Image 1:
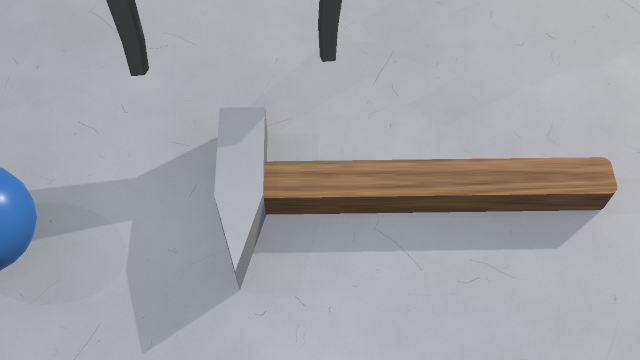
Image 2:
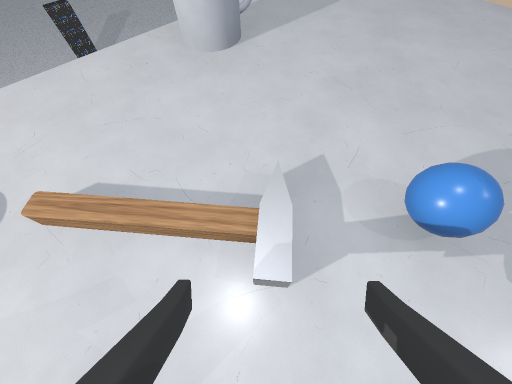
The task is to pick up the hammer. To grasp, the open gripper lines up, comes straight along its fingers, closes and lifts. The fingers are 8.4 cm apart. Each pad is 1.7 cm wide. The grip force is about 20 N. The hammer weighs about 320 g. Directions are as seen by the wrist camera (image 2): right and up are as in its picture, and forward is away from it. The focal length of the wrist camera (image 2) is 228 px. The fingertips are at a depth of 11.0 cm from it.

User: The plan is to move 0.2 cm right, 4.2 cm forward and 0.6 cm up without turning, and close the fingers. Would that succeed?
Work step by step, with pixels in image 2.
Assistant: Open fingertips: [211, 258] and [338, 259]
Their height above the table: 1.0 cm
Way in: clear.
The fingers overlap it by 2.0 cm from their tips.
Width at the pads: 2.3 cm
Once gripped, the pads press on it head-on.
Weight: about 320 g
Center of mass: [258, 228]
The pads can hold that.
Answer: Yes

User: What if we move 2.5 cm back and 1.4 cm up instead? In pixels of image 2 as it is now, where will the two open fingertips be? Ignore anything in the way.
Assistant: [172, 287] and [397, 289]
